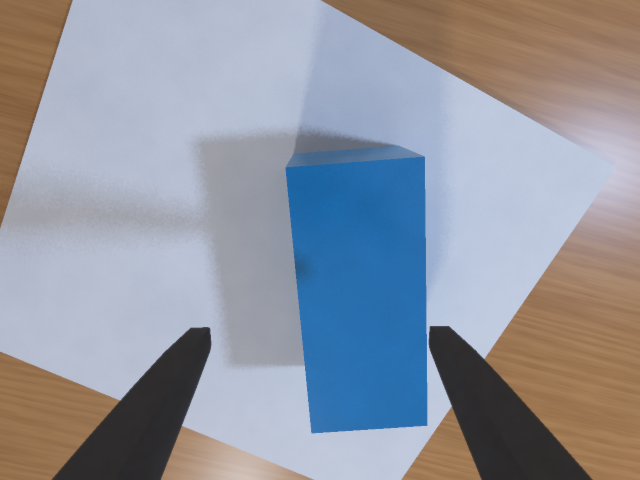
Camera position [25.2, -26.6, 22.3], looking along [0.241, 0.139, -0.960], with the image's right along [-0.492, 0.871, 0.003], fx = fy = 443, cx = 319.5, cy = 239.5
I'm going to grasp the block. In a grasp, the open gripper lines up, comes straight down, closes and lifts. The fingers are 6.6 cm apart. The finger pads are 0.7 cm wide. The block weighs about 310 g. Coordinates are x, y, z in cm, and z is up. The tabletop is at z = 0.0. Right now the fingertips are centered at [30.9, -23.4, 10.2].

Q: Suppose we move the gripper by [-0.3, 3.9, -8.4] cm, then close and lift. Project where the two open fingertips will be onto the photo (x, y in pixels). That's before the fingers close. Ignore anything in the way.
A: [324, 284] and [457, 283]

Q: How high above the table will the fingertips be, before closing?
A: 1.8 cm

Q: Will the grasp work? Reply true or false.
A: false

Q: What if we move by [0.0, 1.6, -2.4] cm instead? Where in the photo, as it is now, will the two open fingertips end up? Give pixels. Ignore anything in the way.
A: [266, 323] and [450, 322]

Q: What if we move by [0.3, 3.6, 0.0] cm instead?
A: [311, 394] and [520, 393]

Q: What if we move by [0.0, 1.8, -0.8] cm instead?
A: [265, 347] and [468, 346]

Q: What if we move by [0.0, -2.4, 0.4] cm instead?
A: [132, 305] and [362, 304]

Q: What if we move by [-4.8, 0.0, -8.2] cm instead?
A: [298, 165] and [444, 164]

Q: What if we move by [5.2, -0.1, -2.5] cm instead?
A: [165, 408] and [336, 407]
